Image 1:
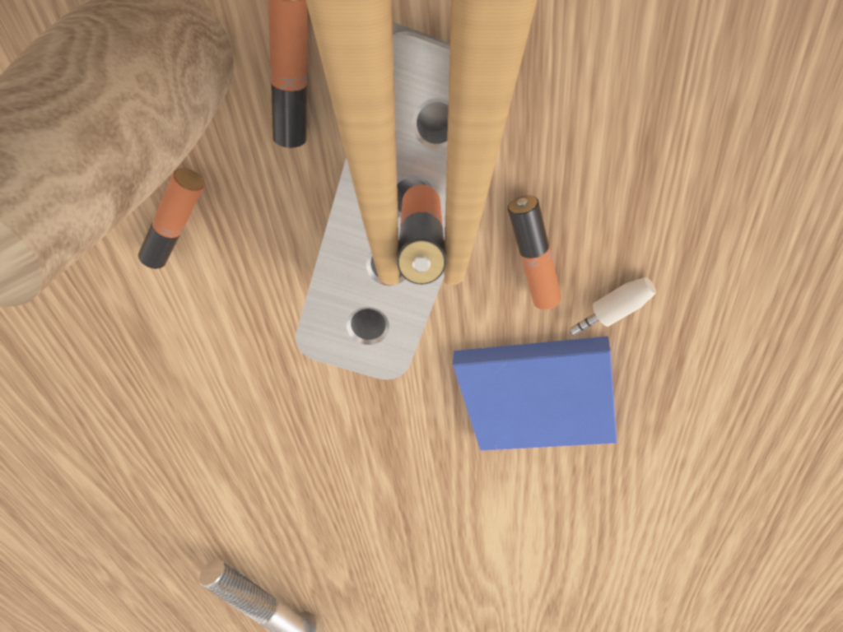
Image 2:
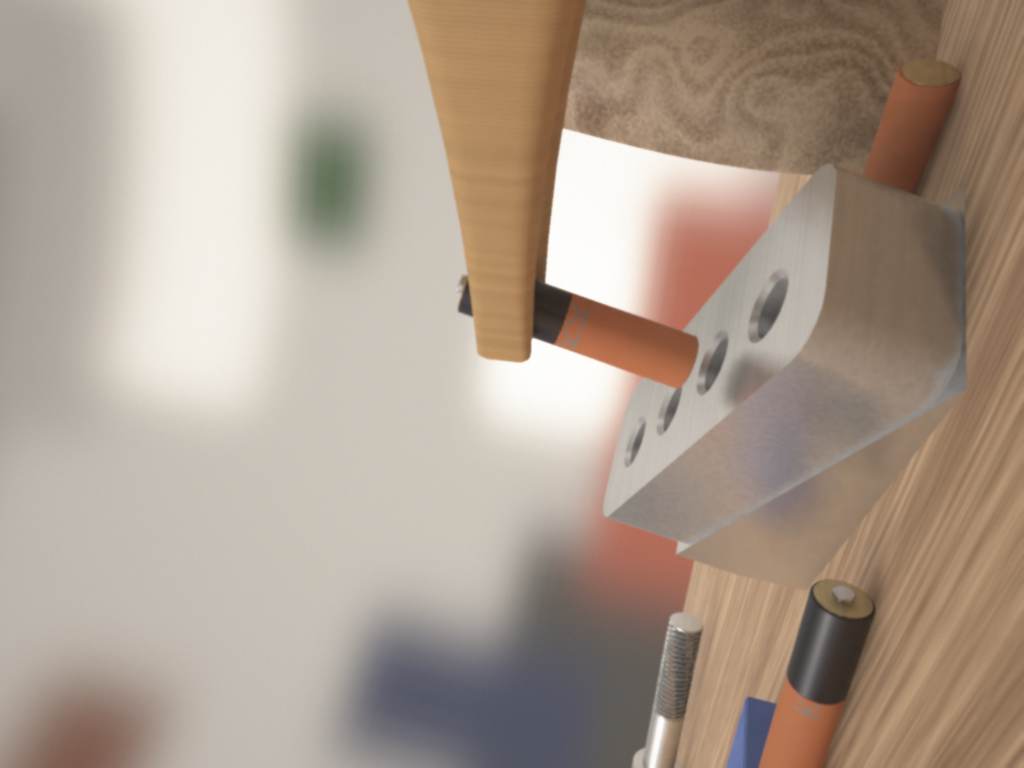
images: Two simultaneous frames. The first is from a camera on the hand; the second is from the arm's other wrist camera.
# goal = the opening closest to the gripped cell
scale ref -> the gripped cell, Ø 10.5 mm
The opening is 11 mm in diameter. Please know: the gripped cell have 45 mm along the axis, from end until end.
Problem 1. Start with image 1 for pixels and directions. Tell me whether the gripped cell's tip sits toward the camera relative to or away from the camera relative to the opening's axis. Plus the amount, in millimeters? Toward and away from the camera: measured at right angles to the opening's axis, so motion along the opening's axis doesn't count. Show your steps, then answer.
Image 1: tip at [421, 203], opening at [411, 198]
Image 2: tip at [687, 363], opening at [712, 362]
Let g be the gap along the axis, d the offset away from image 1's camera, and s the offset to the right in image 1
s ≈ 2.7 mm
In image 1 it looks 1.2 mm out along the axis: 0.28 g + 0.96 d - 0.03 s = 1.2
In image 2 it looks 4.1 mm out along the axis: 0.96 g + 0.18 d - 0.22 s = 4.1
Solving: g = 4.9 mm, d = -0.1 mm
Answer: toward, 0.1 mm
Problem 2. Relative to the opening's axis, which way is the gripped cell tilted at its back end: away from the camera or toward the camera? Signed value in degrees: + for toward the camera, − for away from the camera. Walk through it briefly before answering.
Tip at [421, 203]
30 mm back along its center line: [421, 240]
If it were straight, that would be at [421, 240]
The difference has a component of 0.0 px away from the camera
At about 4.1 px/mm, that's 0.0 / 4.1 = 0.0 mm
Its back end leans asin(0.0 / 30) = 0° that way
Answer: 0
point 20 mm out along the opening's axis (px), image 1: [410, 220]
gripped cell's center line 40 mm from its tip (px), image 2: [486, 291]
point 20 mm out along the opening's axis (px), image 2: [613, 327]
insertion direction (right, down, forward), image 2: [0.94, 0.33, 0.06]
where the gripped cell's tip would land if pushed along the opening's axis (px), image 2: [712, 371]
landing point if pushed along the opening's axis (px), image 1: [421, 197]
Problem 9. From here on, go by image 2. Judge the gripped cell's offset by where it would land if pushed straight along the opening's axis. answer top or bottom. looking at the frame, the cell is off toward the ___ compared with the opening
bottom
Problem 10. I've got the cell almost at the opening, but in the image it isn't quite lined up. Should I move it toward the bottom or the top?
top
